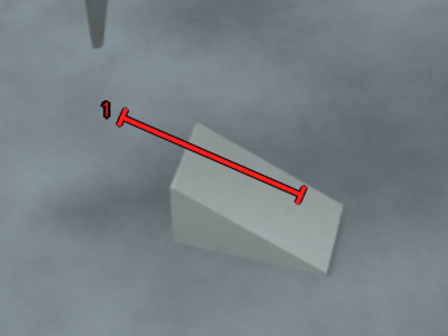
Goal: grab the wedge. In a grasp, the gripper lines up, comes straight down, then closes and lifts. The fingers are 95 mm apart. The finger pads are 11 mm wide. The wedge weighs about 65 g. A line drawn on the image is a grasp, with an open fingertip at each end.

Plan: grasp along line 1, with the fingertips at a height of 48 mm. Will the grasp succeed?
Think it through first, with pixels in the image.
Open fingertips: (122, 117) and (300, 194)
Way in: clear.
Between the pads: nothing. They close 7 mm short of it.
Answer: No.
